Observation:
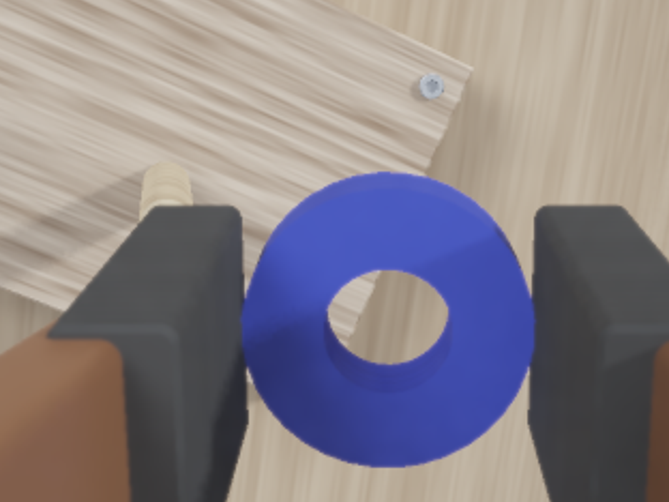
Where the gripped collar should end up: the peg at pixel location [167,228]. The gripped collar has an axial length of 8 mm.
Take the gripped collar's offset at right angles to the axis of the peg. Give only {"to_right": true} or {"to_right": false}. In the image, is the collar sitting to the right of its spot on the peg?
{"to_right": true}
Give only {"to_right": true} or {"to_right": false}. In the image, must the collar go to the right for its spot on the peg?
{"to_right": false}
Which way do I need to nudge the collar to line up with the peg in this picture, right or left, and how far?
Left, 21.1 mm
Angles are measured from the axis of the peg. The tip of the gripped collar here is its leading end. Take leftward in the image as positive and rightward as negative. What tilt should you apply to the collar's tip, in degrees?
9.7°
